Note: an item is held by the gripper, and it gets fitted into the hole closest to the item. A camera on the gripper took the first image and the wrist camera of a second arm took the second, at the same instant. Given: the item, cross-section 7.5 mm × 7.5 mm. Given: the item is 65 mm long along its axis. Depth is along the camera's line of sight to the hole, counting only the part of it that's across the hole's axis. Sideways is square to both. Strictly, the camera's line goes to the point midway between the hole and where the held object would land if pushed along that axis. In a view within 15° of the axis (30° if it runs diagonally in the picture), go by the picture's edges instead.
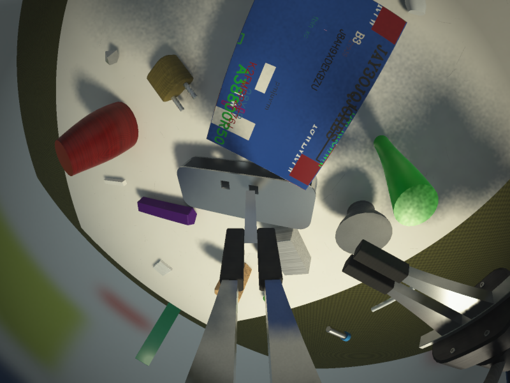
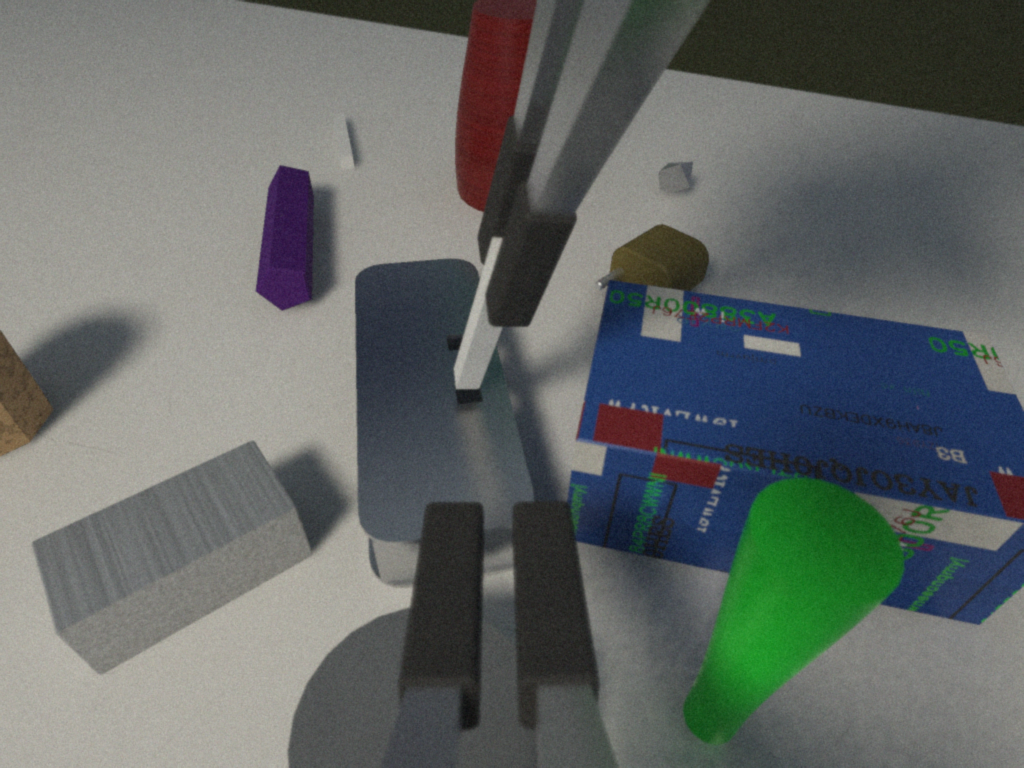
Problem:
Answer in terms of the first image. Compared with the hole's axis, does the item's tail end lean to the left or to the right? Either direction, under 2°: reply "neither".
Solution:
Right

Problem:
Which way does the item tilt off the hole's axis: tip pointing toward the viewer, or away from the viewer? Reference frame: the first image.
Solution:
Away

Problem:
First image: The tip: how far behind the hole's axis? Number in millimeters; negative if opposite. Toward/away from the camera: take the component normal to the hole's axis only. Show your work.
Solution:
The first image: tip at [250, 194], hole at [253, 189]
The second image: tip at [466, 378], hole at [468, 393]
Let g be the gap along the axis, d the offset away from the first image's camera, and s the offset to the right in the first image
s ≈ -0.3 mm
In the first image it looks 4.7 mm out along the axis: 0.63 g + 0.78 d = 4.7
In the second image it looks -0.6 mm across the axis (right is positive): -0.94 d - 0.34 s = -0.6
Solving: g = 6.5 mm, d = 0.7 mm
Answer: +0.7

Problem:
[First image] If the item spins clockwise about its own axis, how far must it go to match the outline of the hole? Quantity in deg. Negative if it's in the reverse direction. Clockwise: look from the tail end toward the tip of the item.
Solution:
-1

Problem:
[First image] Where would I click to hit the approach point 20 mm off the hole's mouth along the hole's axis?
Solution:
[245, 203]

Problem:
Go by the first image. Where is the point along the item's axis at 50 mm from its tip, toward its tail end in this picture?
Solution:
[250, 231]

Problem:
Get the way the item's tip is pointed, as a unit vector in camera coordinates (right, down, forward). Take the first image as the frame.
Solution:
[-0.02, -0.45, 0.89]

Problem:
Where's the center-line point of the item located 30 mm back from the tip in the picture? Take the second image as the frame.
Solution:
[483, 329]

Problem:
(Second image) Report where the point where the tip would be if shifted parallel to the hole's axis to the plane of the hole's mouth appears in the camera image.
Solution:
[467, 392]

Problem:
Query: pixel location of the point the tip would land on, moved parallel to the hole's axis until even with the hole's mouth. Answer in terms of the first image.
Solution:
[252, 190]

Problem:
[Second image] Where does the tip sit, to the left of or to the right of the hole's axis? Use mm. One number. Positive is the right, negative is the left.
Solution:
-0.6
